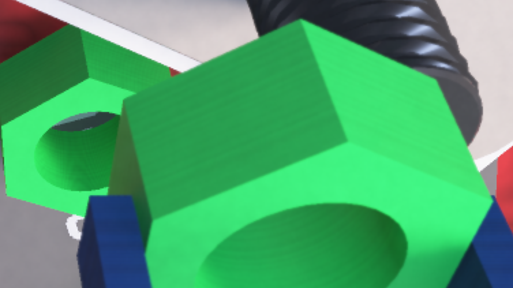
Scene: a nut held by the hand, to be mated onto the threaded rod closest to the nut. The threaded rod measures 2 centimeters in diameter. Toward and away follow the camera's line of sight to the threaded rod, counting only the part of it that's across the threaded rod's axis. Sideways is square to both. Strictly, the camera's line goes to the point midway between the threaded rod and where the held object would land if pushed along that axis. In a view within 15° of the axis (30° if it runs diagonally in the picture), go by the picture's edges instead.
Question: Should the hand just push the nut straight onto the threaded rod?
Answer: Not yet. Tilt the nut's rear end 2° nearer to the camera, pivoting on its leading end. Shift the nut 13 mm to the right and 8 mm further from the camera. Then slide it straight on.
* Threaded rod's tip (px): (391, 138)
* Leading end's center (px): (259, 150)
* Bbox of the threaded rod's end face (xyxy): [306, 75, 479, 195]
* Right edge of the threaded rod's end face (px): (478, 108)
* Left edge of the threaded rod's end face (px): (308, 166)
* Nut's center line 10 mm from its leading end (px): (282, 219)
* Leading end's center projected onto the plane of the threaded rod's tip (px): (255, 136)
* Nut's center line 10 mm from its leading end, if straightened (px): (279, 217)
